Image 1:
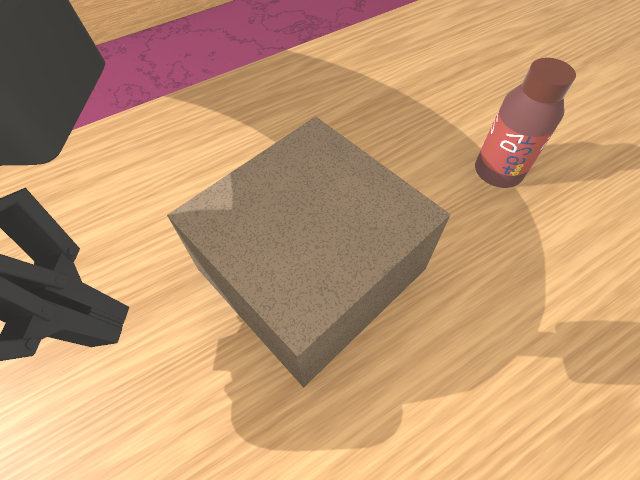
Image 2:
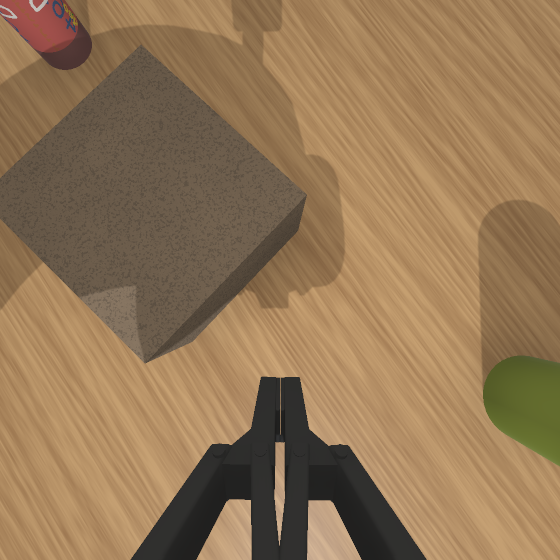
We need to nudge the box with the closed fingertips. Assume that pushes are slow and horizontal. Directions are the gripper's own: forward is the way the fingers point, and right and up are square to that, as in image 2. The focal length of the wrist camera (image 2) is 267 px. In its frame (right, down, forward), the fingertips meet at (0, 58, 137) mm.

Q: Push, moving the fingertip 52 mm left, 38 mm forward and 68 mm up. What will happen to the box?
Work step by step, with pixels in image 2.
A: The push goes from (280, 393) to (183, 243).
In image 2, it goes mostly up.
The center of mass is at (170, 217). Projected to the push's height, it's at (153, 204).
The push's line passes through the center of mass.
Pushing up, through the center of mass, slides it with almost no turn.
Answer: It slides along with almost no turn.

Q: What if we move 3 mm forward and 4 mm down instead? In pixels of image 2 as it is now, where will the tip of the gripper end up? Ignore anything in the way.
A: (280, 394)

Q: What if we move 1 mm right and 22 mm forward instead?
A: (282, 363)
